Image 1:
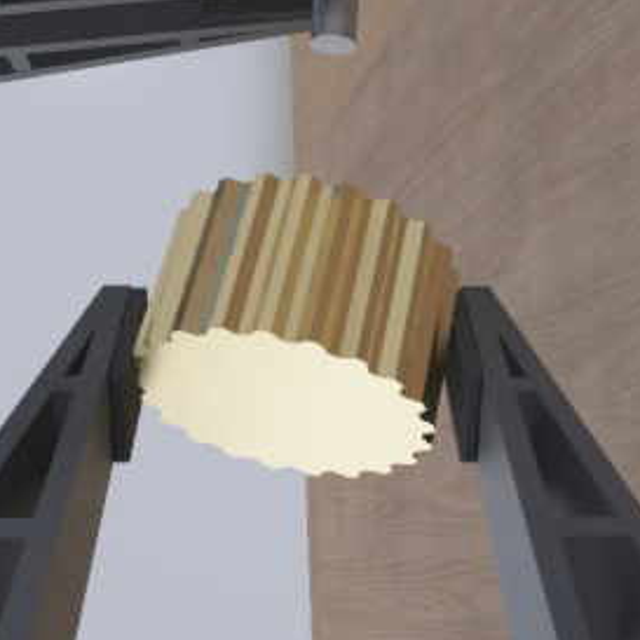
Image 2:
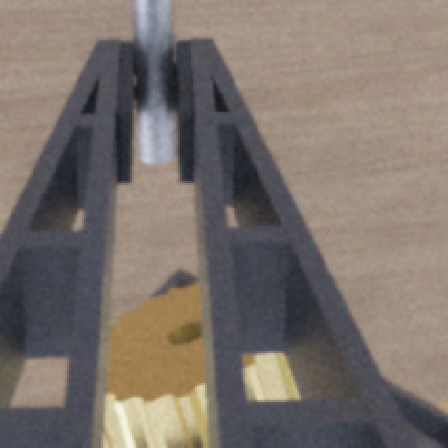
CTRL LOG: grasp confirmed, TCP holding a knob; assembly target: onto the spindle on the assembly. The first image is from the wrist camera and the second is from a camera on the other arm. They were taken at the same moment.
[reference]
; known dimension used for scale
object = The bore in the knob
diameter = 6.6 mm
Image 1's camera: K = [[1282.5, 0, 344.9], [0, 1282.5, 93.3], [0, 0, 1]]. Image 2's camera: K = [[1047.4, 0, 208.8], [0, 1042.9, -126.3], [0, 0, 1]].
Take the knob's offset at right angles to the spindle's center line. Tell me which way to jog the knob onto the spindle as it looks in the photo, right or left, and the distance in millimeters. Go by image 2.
Left, 3.6 millimeters
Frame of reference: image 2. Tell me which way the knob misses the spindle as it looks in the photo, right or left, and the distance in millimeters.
Right, 3.6 millimeters
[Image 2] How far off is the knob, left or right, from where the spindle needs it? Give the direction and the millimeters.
3.6 mm right
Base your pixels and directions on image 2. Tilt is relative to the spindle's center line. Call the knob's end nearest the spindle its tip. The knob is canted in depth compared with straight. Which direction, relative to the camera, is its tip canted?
Away from the camera
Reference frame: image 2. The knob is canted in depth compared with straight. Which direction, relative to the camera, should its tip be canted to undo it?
Toward the camera
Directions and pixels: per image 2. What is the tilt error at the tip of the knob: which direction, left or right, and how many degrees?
Left, 15°
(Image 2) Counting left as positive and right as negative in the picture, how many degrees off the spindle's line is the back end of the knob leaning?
-15°
